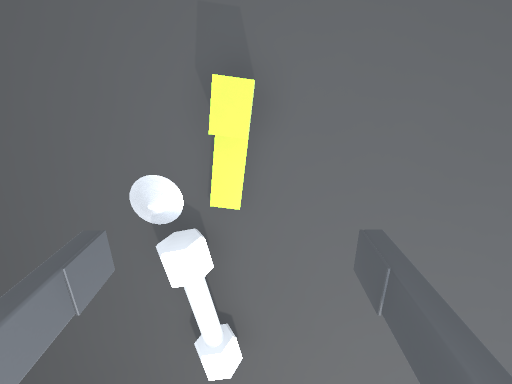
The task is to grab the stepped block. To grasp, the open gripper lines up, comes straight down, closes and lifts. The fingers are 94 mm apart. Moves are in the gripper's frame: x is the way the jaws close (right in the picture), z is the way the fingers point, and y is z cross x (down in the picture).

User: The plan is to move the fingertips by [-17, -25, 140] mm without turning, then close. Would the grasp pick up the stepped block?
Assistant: Yes
